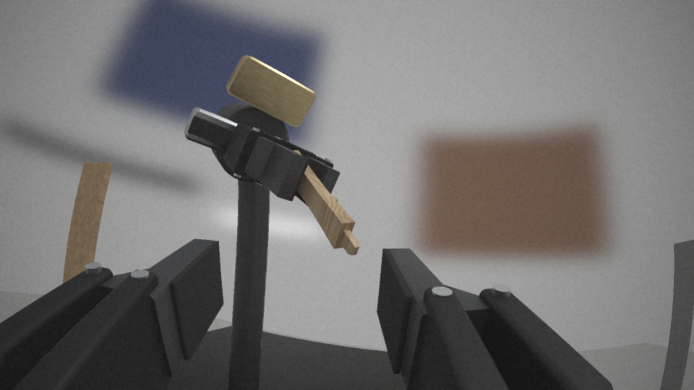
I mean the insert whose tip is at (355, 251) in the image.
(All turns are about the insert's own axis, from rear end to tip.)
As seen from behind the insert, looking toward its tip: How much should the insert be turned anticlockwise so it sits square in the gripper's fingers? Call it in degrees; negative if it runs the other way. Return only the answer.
18

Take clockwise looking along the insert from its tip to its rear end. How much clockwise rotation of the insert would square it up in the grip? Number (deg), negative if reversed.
18
